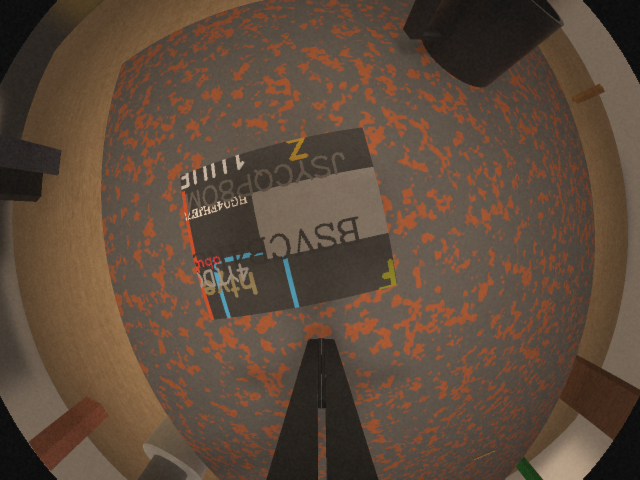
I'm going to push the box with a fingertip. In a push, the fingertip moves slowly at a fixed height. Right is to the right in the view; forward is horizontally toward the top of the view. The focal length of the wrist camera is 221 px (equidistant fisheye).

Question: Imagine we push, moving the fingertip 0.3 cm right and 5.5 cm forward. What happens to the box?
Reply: It slides, and turns counterclockwise by about 15° (seen from above).
